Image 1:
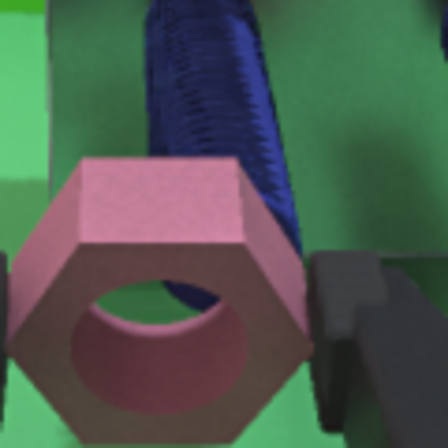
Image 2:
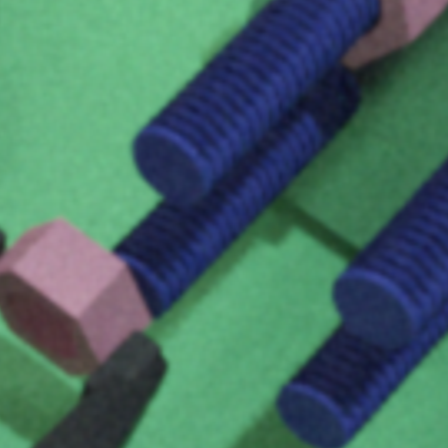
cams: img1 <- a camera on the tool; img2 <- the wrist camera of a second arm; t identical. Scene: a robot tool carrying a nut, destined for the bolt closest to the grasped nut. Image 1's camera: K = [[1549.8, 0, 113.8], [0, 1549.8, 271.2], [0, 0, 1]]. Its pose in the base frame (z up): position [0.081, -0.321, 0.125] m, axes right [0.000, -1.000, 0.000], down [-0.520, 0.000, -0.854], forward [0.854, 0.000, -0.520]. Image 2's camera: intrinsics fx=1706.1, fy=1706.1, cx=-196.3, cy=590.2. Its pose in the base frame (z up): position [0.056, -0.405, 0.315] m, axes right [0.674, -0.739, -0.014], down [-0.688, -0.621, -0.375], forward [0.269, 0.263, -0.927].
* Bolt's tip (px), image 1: (228, 256)
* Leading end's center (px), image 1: (156, 261)
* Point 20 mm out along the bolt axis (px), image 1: (241, 366)
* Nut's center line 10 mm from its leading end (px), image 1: (158, 325)
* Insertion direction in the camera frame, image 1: [0.00, -0.52, 0.85]
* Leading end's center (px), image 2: (89, 273)
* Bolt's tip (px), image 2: (130, 289)
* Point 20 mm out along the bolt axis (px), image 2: (61, 360)
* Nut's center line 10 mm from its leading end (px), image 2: (54, 311)
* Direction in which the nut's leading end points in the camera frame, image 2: [0.67, -0.73, 0.15]
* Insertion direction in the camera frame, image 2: [0.67, -0.69, 0.27]
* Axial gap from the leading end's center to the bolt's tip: 2.9 mm
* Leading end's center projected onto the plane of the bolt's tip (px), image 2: (99, 263)
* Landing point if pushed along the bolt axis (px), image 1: (156, 247)
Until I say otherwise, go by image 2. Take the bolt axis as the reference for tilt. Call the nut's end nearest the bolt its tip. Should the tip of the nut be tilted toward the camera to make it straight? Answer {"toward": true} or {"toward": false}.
{"toward": false}
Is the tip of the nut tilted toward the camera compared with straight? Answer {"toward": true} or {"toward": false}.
{"toward": true}
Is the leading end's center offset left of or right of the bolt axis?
Left
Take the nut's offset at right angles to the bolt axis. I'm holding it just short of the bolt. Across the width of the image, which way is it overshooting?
To the left.
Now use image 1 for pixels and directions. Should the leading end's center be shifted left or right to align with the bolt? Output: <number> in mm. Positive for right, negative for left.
+7.4
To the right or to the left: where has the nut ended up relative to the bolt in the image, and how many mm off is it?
To the left, 7.4 mm
